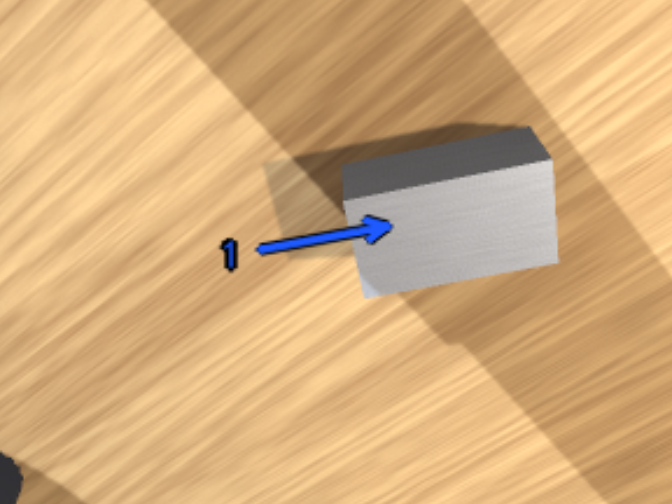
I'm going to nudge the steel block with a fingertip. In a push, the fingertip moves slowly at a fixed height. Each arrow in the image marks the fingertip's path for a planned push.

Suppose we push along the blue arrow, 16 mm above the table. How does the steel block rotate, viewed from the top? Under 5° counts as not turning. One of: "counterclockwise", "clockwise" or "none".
none
